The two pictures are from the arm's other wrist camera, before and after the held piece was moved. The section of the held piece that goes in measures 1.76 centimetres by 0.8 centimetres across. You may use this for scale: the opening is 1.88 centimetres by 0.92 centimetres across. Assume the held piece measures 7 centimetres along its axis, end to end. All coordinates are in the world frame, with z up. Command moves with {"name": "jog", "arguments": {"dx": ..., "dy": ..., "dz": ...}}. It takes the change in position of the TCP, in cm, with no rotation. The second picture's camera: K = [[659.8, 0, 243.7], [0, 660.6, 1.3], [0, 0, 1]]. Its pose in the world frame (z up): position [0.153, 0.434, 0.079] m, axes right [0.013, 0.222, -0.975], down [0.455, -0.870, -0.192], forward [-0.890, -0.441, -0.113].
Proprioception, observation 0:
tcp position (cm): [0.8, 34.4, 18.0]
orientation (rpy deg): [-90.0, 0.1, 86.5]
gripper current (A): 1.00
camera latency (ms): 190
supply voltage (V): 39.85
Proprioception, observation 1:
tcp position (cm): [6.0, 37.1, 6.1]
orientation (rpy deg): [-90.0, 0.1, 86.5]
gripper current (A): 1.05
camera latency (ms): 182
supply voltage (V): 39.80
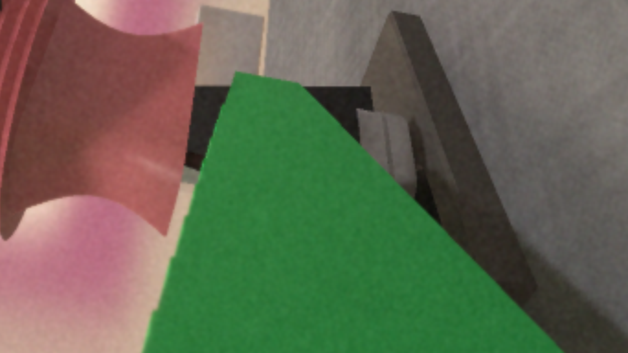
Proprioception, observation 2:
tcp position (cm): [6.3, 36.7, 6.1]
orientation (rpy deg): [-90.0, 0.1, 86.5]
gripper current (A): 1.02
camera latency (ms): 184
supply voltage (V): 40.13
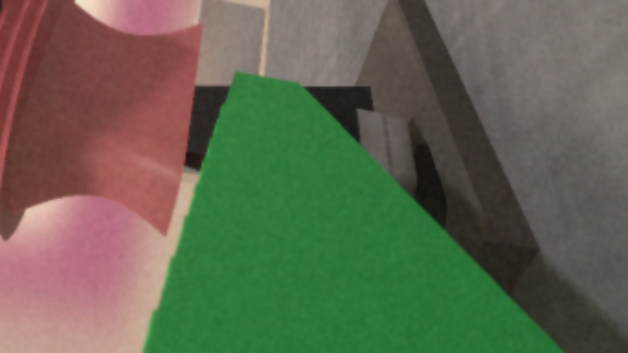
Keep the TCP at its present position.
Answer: {"name": "jog", "arguments": {"dx": 0.0, "dy": 0.0, "dz": 0.0}}
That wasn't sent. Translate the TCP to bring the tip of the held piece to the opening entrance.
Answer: {"name": "jog", "arguments": {"dx": 0.6, "dy": -0.1, "dz": -0.2}}
